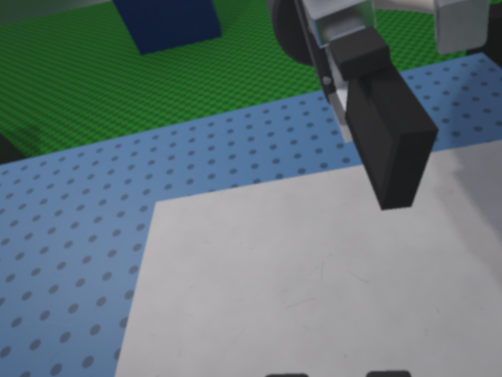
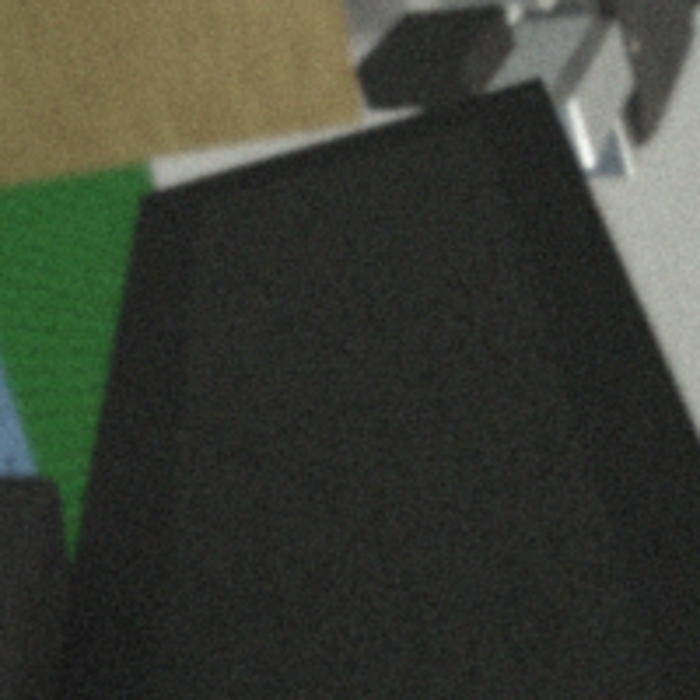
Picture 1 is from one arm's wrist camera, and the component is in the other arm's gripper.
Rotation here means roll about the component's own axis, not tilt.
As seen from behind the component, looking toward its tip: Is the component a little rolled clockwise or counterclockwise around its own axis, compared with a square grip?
counterclockwise
